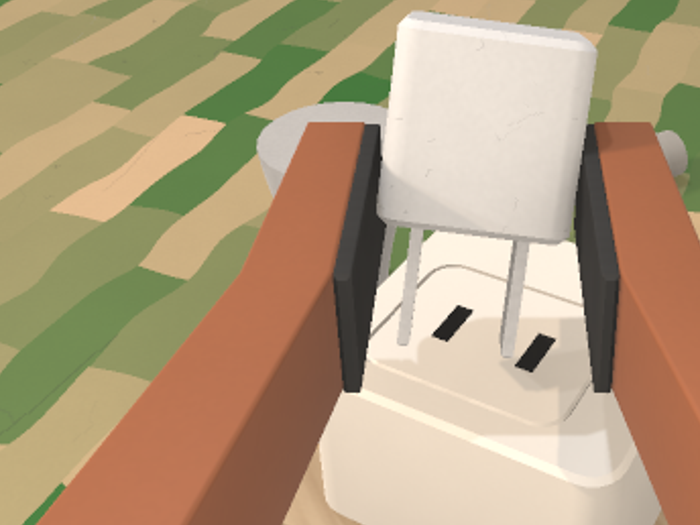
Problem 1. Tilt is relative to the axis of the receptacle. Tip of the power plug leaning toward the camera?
Yes
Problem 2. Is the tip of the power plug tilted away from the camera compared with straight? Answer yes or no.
no
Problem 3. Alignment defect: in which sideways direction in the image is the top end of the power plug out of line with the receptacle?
Right
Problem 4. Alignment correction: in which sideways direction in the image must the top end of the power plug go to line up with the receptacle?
Left
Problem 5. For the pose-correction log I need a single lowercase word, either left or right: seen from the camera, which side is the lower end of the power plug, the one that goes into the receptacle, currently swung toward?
left
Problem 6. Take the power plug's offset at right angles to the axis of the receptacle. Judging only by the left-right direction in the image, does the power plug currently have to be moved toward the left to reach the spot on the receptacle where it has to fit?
No
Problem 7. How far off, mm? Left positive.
5.0 mm
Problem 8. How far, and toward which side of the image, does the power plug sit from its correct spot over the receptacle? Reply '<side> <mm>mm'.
left 5.0mm
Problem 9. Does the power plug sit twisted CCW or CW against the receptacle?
It sits twisted 28.1° CCW.
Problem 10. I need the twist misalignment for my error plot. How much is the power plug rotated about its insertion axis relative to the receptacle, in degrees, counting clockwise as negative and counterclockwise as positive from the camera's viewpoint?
28.1°
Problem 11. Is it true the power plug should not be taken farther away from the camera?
No
